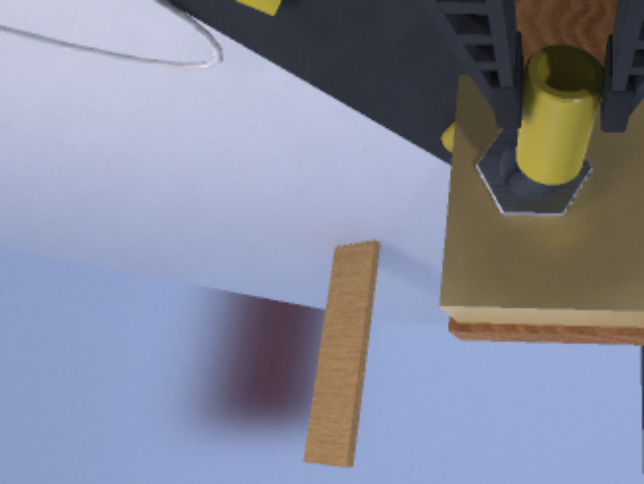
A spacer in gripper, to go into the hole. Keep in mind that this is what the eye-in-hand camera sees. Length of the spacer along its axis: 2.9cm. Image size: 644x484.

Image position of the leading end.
(549, 157)
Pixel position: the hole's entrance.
(534, 166)
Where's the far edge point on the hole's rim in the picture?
(533, 135)
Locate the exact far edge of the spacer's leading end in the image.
(547, 131)
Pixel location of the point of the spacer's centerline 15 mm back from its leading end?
(557, 117)
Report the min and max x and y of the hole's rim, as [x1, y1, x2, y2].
[500, 135, 568, 198]
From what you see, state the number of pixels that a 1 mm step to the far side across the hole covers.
3.2
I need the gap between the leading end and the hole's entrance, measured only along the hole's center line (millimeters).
15.1 mm
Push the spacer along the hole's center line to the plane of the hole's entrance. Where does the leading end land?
(549, 180)
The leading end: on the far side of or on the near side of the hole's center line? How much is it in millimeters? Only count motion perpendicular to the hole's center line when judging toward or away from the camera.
Near side, 4.6 mm
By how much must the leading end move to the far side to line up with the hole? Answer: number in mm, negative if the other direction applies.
4.6
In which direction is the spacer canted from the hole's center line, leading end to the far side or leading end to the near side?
Near side
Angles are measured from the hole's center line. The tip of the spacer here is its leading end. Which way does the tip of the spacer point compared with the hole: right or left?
Left
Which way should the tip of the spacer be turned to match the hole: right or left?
Right
